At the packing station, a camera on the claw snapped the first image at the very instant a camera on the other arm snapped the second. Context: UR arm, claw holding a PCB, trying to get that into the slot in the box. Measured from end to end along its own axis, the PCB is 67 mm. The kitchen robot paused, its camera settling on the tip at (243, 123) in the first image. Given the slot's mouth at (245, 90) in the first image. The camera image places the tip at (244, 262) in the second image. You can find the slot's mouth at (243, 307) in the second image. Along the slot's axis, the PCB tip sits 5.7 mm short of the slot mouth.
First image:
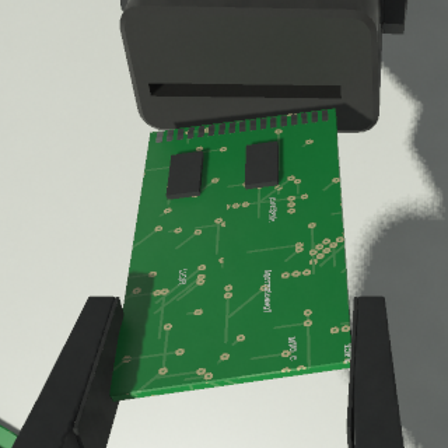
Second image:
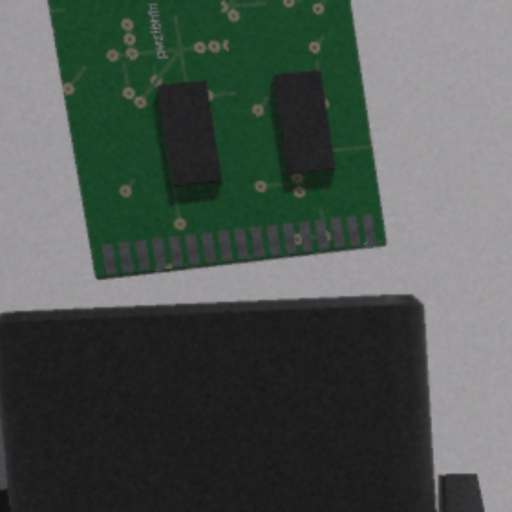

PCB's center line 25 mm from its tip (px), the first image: (240, 204)
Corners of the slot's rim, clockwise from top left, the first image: (148, 83), (340, 85), (341, 98), (150, 96)
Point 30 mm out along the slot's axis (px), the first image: (225, 179)
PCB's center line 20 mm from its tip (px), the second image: (218, 100)
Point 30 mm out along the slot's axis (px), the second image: (223, 54)
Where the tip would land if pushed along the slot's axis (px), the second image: (248, 308)
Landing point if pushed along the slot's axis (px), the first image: (247, 107)

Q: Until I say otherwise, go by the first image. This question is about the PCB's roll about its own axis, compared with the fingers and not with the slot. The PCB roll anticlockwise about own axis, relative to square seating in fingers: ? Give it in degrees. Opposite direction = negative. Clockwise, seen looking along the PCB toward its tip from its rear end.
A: 6.1

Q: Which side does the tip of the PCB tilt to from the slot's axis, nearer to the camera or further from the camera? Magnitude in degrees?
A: 1.0 deg nearer

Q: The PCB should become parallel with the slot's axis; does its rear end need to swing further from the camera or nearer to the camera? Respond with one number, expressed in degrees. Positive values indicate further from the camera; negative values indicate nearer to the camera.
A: -1.0

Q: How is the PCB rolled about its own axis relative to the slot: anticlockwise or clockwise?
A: Anticlockwise

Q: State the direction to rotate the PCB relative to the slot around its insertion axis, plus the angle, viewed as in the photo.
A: clockwise, 6.2°

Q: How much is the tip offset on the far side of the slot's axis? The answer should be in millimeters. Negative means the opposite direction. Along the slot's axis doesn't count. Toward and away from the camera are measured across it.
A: 4

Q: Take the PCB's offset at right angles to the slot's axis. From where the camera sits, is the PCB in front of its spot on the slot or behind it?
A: behind

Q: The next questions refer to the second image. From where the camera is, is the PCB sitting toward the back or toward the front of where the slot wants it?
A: back

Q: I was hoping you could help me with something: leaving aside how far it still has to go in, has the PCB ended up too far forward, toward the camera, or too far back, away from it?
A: back
